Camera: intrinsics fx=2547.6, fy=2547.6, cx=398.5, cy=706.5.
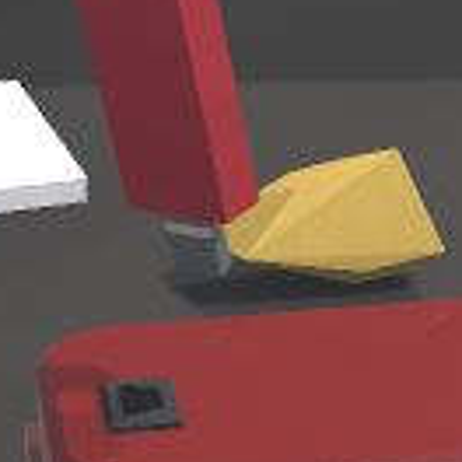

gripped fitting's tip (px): (208, 267)
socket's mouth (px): (141, 399)
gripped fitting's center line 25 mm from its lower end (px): (155, 35)
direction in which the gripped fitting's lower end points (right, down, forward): [0.16, 0.80, 0.57]
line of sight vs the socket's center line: 63 degrees
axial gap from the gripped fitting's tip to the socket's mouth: 11.2 mm
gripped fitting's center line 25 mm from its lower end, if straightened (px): (200, 29)
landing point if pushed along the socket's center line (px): (211, 366)
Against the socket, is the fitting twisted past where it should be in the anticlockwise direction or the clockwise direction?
anticlockwise
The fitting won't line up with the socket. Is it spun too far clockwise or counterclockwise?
It's spun 42° too far counterclockwise.
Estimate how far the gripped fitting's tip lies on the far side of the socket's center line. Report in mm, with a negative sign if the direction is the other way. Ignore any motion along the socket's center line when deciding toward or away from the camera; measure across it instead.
7.0
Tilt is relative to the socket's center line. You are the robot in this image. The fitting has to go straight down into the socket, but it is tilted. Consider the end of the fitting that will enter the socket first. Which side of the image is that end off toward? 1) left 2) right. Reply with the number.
2
